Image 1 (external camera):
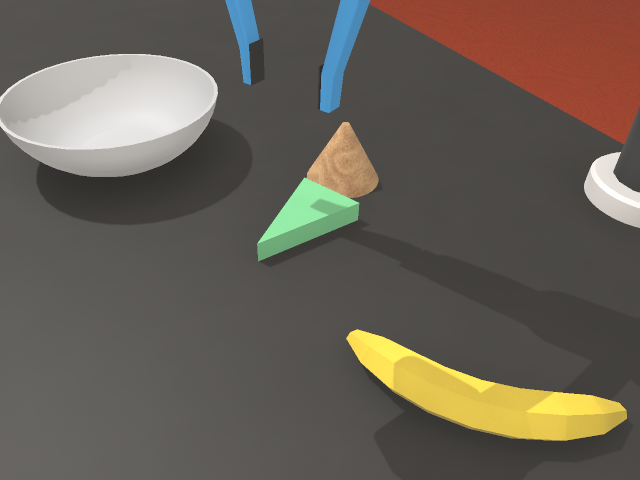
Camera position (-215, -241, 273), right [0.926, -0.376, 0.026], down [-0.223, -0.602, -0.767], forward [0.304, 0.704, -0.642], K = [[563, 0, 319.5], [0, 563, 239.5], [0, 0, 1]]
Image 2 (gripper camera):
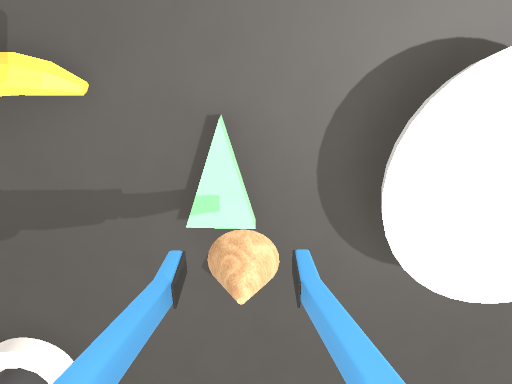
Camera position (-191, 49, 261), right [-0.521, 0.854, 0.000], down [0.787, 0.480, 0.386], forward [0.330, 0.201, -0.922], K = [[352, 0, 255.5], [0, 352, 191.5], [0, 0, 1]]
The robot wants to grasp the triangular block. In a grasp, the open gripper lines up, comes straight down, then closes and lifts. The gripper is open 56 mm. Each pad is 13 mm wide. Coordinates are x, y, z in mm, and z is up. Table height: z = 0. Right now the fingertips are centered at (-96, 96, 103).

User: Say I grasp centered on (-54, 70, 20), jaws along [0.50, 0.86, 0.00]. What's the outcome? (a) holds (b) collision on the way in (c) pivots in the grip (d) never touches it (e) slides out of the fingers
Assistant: d
